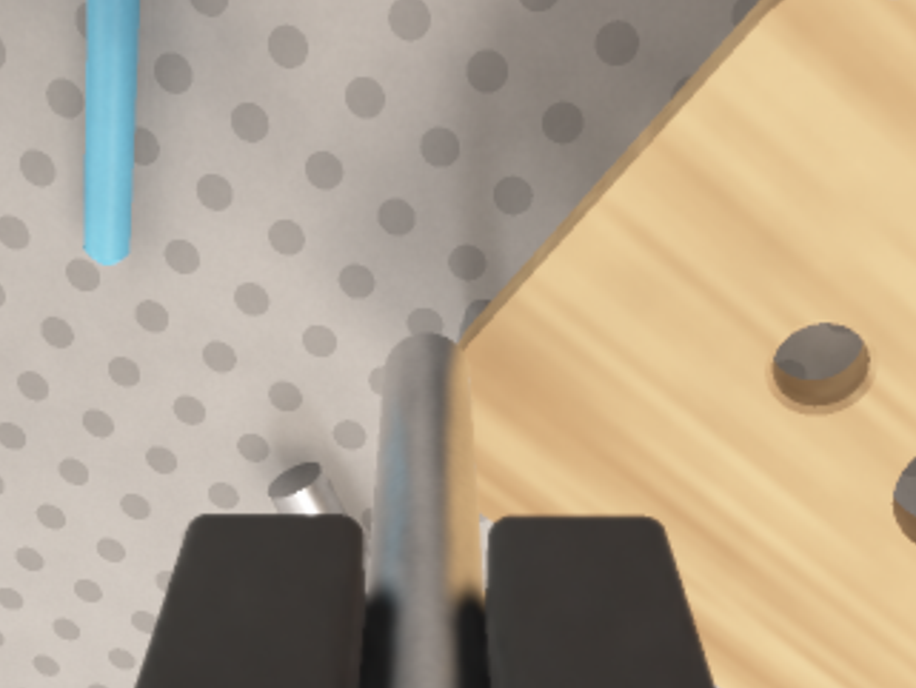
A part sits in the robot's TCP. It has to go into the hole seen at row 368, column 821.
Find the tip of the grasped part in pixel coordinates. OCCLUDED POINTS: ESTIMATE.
(426, 373)

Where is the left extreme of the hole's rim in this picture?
(773, 366)

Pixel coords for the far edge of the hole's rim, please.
(813, 409)

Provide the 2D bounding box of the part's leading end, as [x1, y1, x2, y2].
[383, 332, 469, 412]

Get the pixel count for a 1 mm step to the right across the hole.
10.2

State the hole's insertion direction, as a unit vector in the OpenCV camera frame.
[0.18, -0.61, 0.77]

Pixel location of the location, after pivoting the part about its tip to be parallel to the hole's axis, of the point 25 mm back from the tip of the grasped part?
(379, 514)

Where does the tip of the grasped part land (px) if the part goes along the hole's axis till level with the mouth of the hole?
(439, 336)

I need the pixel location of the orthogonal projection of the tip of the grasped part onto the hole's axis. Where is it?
(827, 409)

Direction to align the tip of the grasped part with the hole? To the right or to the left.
right

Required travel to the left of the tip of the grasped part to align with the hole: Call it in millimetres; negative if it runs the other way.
-39.3

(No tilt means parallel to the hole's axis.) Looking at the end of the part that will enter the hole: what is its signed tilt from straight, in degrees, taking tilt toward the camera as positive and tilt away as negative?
-6.1°

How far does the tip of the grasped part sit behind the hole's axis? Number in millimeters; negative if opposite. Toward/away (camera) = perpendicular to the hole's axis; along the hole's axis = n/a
-1.2

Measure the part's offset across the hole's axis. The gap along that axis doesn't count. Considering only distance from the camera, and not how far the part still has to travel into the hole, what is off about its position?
It is too close to the camera

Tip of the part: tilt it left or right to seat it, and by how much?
Right by 9.3°

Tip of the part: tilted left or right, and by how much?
Left by 9.3°
